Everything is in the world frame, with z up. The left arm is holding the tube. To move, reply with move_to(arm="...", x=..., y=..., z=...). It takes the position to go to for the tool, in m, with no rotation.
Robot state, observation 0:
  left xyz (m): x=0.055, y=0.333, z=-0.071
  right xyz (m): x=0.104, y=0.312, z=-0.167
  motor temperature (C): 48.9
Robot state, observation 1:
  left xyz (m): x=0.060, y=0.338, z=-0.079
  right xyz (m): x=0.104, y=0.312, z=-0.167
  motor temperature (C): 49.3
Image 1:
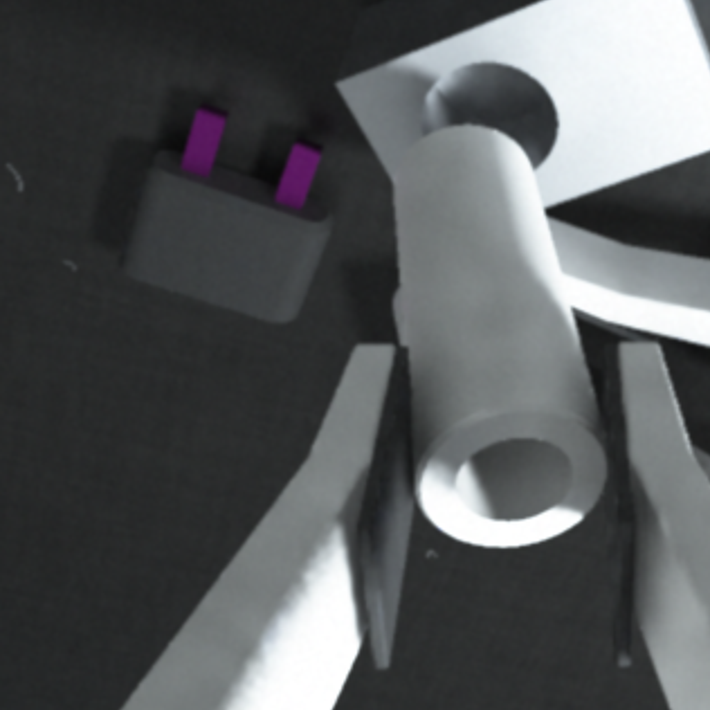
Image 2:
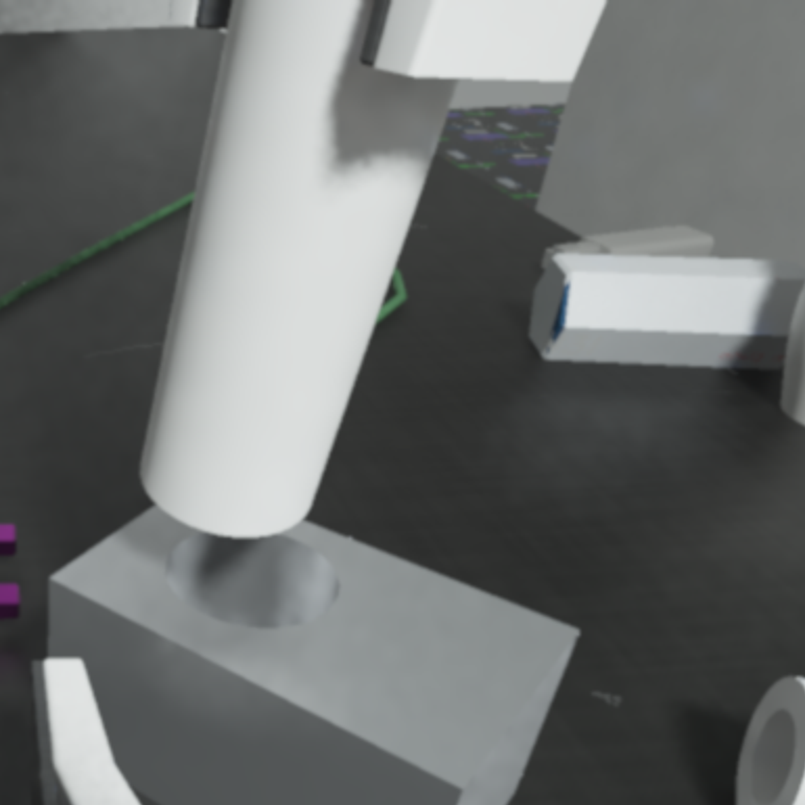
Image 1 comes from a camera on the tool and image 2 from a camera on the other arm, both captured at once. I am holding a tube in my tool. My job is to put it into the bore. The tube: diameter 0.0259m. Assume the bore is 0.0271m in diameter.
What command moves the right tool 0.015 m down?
move_to(arm="right", x=0.104, y=0.312, z=-0.182)
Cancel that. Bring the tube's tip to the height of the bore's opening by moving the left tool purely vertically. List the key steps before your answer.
Now at x=0.060, y=0.338, z=-0.079
Move by x=0.000, y=0.000, z=-0.016
x: 0.060 + 0.000 = 0.060
y: 0.338 + 0.000 = 0.338
z: -0.079 - 0.016 = -0.095
Final answer: move_to(arm="left", x=0.060, y=0.338, z=-0.095)
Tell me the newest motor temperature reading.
49.3 C
